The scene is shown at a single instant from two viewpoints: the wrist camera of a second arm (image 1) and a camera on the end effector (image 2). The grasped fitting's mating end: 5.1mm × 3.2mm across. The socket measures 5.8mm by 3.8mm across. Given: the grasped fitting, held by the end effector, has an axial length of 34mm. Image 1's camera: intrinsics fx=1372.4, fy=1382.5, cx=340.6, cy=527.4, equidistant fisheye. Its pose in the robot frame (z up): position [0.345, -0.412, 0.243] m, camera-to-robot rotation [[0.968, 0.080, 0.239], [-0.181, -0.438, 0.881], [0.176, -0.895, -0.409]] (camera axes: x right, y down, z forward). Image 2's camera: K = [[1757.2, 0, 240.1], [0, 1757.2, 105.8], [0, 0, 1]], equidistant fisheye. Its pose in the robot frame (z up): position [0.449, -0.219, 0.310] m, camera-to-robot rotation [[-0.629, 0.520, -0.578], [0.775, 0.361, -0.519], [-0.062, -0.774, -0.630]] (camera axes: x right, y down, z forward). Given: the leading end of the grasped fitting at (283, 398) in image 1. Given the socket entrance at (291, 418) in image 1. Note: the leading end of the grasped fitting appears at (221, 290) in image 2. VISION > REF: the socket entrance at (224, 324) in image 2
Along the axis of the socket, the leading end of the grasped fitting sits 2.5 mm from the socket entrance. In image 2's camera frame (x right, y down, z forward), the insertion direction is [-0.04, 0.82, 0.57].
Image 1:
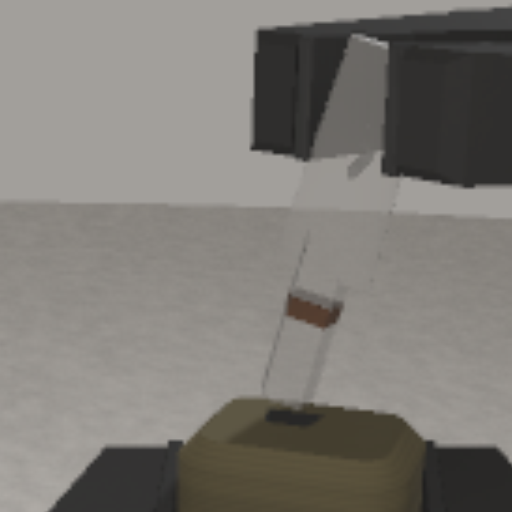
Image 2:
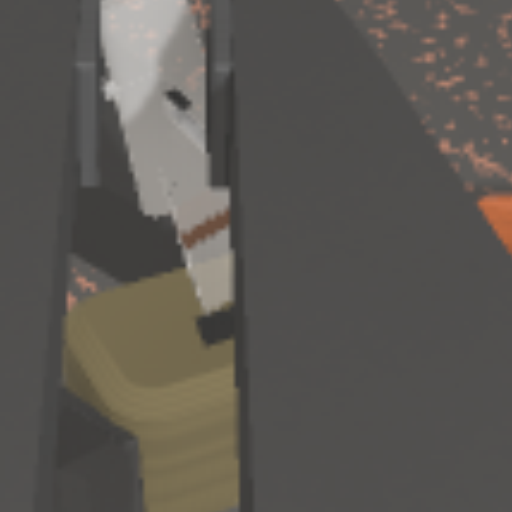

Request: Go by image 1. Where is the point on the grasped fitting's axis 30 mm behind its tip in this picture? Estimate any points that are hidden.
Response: (379, 89)

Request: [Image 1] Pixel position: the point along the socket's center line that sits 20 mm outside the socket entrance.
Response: (300, 208)

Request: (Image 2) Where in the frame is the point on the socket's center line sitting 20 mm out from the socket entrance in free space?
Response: (232, 140)

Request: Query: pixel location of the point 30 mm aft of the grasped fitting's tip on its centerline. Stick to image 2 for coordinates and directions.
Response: (146, 26)

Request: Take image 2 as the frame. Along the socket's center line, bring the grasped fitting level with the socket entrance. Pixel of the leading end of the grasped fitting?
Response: (220, 311)

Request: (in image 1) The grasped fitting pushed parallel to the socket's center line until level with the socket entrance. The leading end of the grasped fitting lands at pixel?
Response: (282, 423)

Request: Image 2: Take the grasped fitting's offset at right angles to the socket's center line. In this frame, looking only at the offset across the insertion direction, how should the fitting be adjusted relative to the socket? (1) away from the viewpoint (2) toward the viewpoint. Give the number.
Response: 2

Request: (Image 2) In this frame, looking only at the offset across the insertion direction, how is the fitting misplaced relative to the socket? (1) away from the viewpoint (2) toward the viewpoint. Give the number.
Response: 1

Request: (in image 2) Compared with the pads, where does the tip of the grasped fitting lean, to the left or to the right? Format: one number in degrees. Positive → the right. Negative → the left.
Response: 13

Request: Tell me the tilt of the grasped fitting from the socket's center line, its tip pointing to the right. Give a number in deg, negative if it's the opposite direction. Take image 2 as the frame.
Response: 13

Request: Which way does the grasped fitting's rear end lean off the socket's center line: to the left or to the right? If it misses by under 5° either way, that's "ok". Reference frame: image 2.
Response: left

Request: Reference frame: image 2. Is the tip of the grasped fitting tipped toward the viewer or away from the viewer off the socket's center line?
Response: away

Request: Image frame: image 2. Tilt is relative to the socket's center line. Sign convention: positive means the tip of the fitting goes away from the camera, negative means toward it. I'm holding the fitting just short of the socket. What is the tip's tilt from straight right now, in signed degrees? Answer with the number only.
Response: 7

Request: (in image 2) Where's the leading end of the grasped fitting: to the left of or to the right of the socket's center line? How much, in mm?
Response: left, 0.4 mm

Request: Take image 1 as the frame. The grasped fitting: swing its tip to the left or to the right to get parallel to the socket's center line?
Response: right

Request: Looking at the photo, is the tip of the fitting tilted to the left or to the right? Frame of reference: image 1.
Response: To the left.
